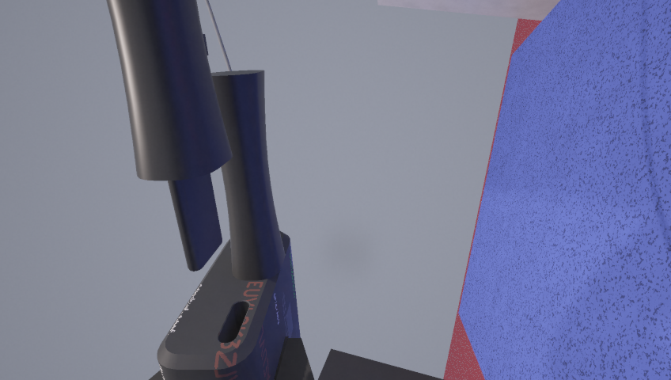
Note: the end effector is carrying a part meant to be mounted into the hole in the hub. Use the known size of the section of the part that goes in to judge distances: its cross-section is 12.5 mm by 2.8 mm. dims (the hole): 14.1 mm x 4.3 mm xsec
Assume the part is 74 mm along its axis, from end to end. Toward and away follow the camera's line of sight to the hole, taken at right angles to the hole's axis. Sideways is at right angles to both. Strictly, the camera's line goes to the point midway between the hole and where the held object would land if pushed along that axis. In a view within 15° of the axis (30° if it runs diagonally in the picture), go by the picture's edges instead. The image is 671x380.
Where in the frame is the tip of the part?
(206, 254)

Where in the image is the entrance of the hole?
(234, 319)

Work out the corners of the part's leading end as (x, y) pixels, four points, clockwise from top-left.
(212, 240), (223, 240), (199, 271), (187, 270)

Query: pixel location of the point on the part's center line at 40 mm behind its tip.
(164, 48)

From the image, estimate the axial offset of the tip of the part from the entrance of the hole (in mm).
20.7 mm

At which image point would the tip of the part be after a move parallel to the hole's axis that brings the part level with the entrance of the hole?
(222, 332)

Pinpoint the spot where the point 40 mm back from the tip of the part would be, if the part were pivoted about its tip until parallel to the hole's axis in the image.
(164, 48)

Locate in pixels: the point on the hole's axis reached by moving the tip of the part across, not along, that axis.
(220, 244)

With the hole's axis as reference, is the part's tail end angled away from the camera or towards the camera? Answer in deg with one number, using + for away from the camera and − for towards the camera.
0

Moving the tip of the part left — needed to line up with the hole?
No

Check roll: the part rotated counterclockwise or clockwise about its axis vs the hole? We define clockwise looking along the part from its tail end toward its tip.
Clockwise

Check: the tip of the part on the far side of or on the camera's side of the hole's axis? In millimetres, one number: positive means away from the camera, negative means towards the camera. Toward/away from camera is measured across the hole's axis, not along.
-3.0

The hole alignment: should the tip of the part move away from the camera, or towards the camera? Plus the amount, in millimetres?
Away, 3.0 mm
